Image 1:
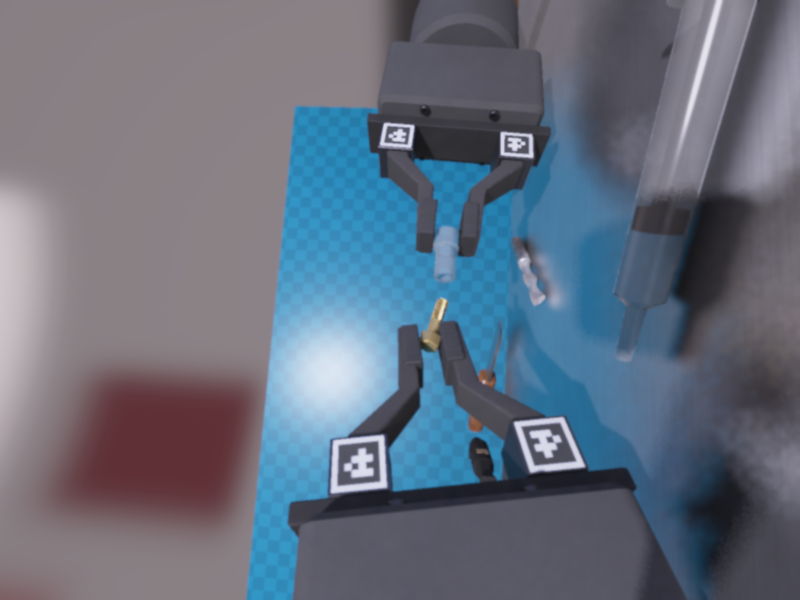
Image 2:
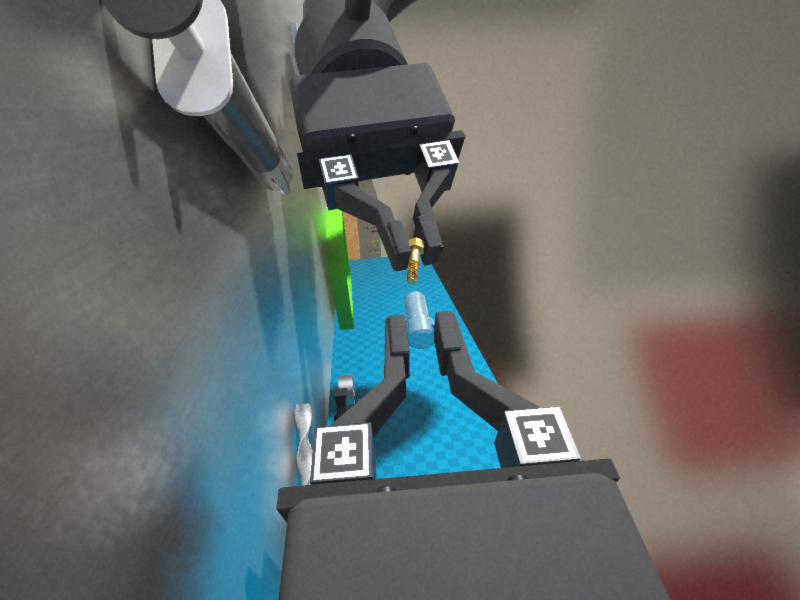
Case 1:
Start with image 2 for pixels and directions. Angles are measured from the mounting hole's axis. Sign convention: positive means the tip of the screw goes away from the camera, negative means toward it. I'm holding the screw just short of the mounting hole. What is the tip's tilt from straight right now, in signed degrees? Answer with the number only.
11
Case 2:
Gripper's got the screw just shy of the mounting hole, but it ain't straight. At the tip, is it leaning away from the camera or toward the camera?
Away
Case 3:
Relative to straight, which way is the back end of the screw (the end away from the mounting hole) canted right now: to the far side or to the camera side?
Camera side
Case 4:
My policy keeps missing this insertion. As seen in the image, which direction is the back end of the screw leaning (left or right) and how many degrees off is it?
Right, 14 degrees
